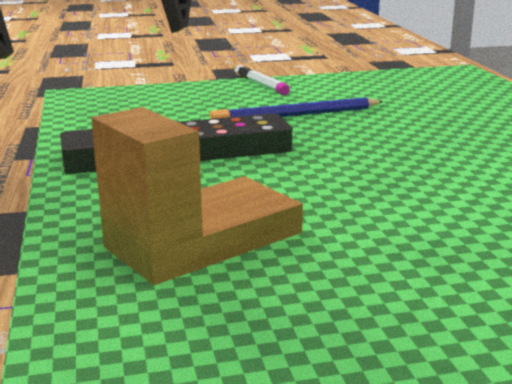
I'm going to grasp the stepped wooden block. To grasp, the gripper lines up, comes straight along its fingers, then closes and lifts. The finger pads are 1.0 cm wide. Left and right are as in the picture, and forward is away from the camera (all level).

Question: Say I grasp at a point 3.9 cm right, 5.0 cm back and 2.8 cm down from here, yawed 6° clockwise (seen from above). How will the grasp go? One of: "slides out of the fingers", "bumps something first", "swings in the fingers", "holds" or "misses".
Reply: misses
